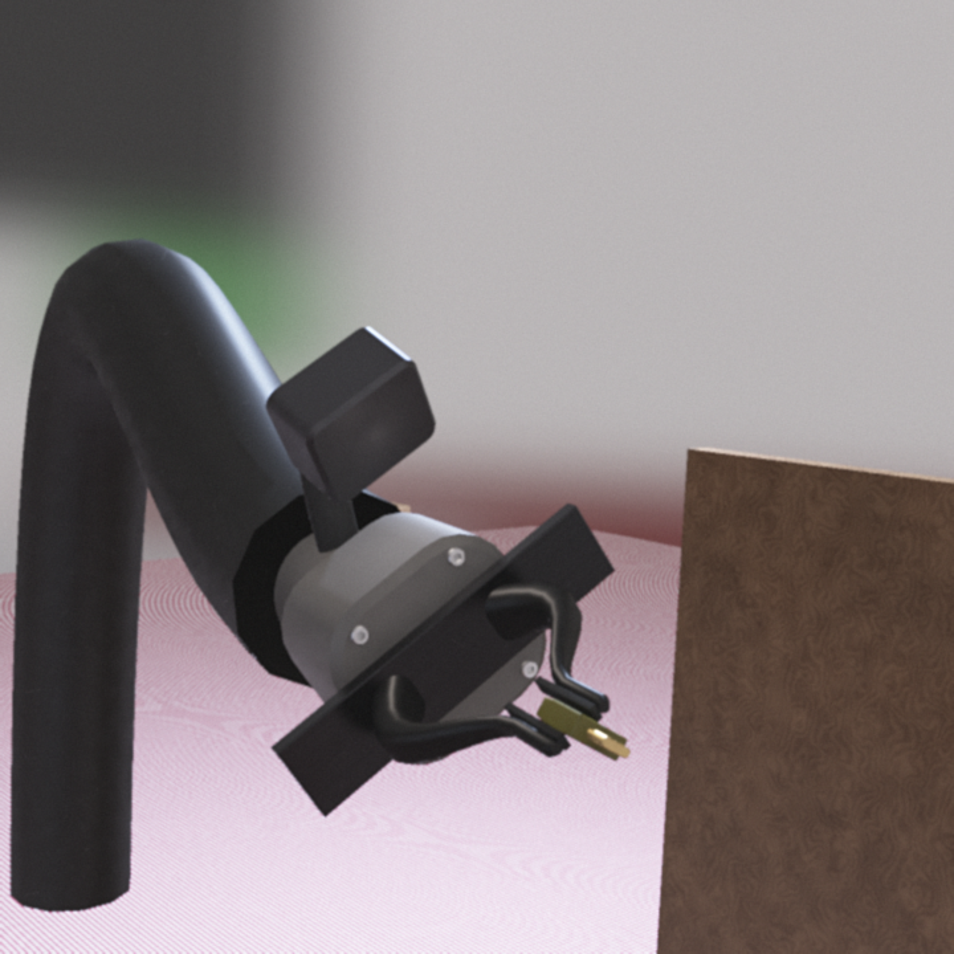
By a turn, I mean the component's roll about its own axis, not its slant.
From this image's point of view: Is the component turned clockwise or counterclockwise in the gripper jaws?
Counterclockwise
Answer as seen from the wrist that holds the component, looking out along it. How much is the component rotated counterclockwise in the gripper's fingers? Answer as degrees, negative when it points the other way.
-25
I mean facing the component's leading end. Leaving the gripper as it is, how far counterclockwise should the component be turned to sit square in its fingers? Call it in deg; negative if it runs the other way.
-25
